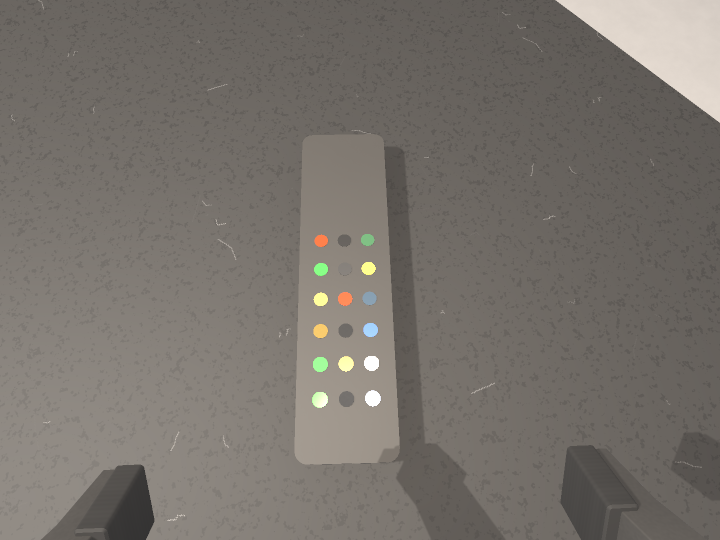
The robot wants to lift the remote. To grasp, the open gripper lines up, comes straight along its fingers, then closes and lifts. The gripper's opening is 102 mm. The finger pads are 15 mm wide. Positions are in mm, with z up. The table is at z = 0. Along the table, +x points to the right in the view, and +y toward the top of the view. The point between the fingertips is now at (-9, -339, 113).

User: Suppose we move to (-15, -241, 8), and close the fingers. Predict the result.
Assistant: It's held firmly, and lifts cleanly.
